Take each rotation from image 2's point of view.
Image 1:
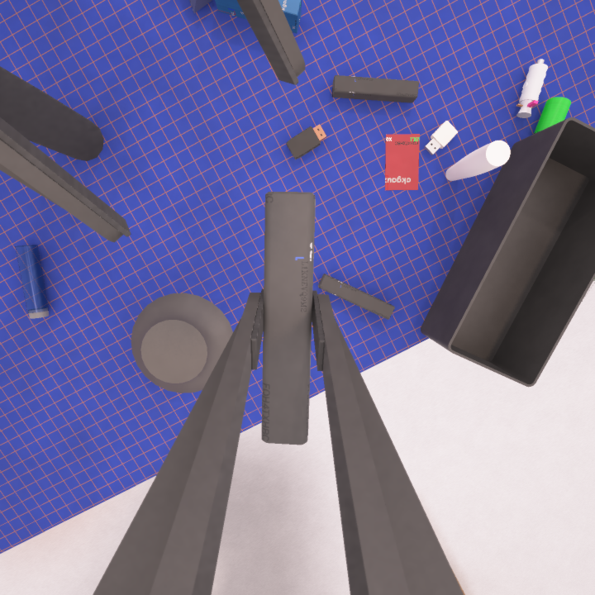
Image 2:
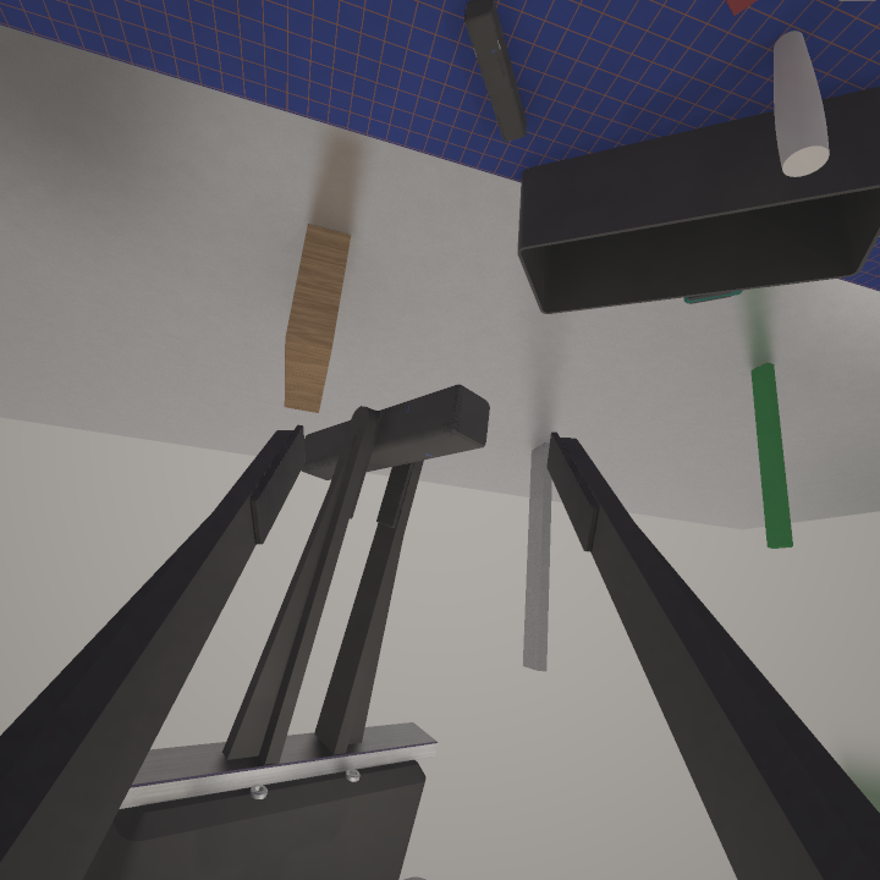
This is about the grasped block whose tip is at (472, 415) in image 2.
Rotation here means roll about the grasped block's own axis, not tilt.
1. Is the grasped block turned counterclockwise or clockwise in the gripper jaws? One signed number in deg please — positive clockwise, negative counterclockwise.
5
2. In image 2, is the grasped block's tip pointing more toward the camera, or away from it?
toward
